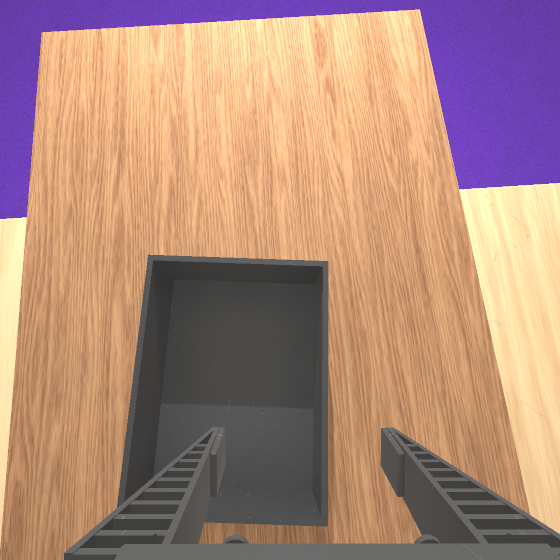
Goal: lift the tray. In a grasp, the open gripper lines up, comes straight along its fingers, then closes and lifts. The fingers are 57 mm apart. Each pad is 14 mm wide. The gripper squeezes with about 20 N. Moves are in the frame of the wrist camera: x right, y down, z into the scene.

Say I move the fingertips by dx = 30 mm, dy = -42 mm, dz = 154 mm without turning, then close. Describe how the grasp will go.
It's held firmly, and lifts cleanly.

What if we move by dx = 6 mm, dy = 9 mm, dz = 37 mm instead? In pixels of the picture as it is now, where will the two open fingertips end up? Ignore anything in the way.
[249, 431] and [371, 431]

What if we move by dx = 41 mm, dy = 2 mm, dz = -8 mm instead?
[339, 460] and [502, 460]
